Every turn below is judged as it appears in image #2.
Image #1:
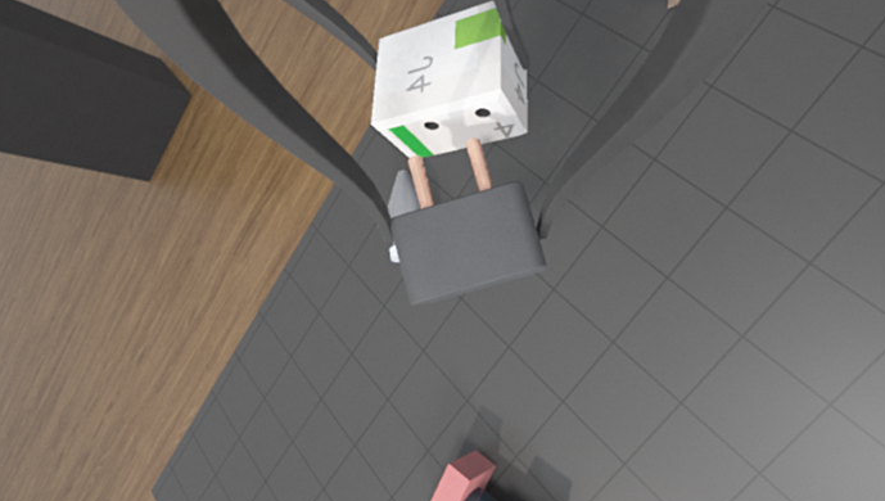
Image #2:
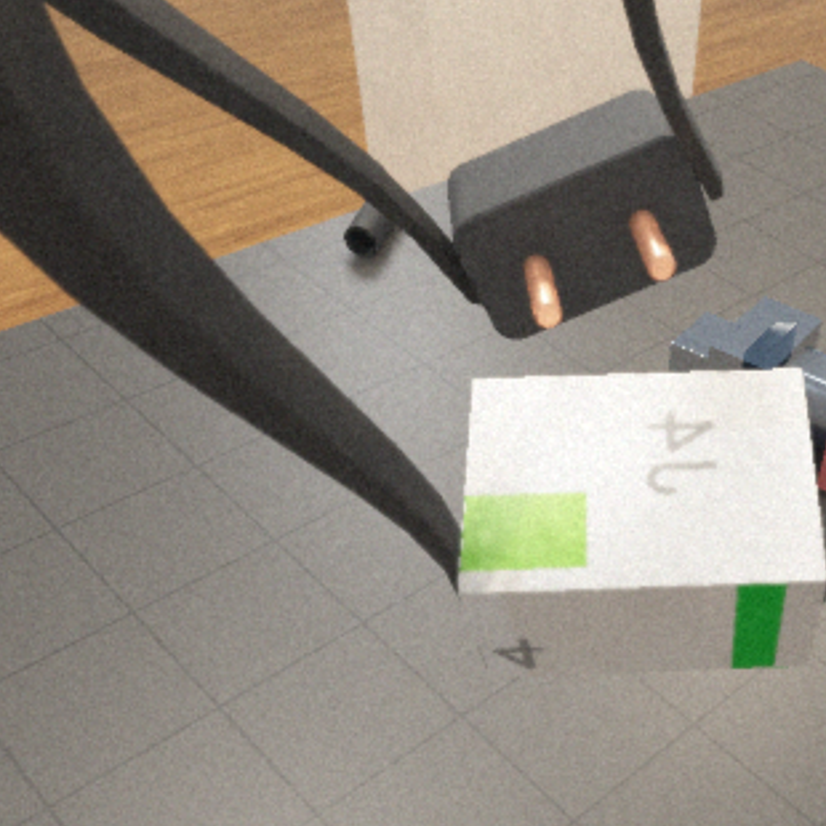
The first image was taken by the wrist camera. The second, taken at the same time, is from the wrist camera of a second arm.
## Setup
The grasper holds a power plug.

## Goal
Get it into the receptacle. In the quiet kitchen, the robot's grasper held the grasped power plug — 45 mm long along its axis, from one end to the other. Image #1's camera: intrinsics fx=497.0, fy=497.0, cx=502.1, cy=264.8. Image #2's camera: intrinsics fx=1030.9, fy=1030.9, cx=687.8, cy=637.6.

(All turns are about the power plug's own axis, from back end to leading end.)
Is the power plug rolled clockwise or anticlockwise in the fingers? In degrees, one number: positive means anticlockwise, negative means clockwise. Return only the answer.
-8
